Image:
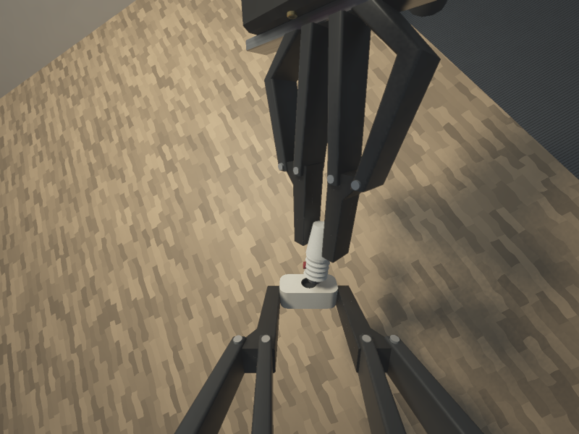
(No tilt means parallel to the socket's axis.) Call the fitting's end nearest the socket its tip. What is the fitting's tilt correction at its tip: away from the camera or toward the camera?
The tip needs 7° away from the camera.
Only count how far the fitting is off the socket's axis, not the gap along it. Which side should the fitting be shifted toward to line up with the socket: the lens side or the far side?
the far side
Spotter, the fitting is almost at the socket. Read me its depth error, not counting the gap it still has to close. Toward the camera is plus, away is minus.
+2.9 mm
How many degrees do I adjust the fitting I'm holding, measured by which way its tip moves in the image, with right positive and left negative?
5°
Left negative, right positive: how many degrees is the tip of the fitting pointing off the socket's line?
-5°
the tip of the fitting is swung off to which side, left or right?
left
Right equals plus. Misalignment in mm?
4.2 mm
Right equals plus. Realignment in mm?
-4.2 mm
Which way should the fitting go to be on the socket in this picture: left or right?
left
